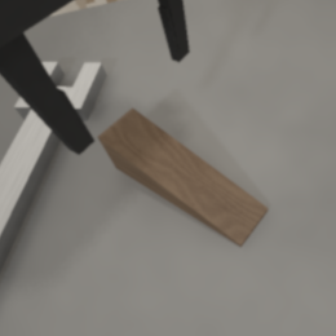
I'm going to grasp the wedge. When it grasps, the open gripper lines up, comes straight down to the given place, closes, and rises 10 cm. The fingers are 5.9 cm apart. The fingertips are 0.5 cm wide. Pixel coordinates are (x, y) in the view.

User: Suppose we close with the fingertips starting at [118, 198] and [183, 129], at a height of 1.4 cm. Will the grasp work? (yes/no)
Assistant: yes
